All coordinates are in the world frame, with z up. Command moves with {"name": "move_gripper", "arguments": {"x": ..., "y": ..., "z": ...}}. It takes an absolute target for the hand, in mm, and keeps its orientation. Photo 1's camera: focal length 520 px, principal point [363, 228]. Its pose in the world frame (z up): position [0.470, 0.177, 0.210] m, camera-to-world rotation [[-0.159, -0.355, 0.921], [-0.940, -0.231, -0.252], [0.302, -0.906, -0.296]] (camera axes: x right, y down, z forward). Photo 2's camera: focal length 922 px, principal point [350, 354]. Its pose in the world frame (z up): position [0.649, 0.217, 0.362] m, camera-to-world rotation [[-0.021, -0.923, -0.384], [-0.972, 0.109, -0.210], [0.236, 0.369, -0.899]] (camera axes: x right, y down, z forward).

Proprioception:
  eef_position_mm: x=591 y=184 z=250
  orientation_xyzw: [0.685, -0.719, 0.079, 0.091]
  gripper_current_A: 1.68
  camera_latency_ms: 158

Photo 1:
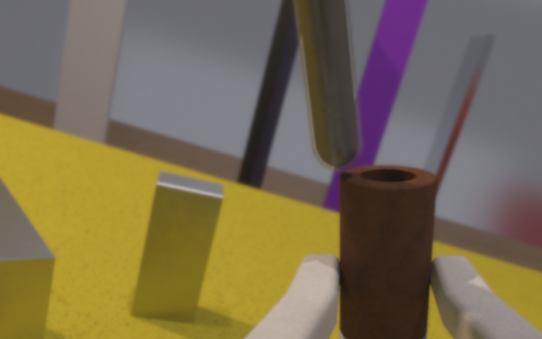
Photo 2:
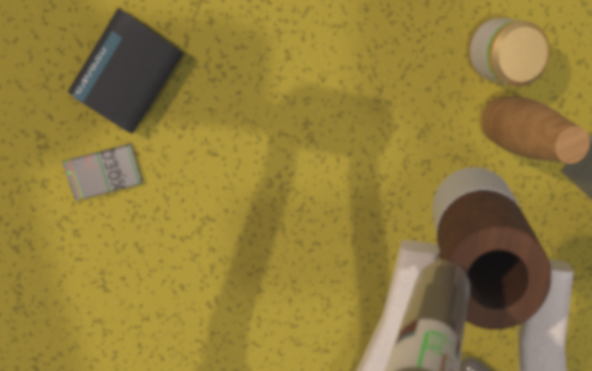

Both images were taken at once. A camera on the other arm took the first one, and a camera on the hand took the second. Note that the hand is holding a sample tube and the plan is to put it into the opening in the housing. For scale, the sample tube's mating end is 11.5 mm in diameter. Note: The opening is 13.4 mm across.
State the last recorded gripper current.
1.68 A

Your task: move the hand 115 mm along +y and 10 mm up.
{"name": "move_gripper", "arguments": {"x": 591, "y": 299, "z": 260}}
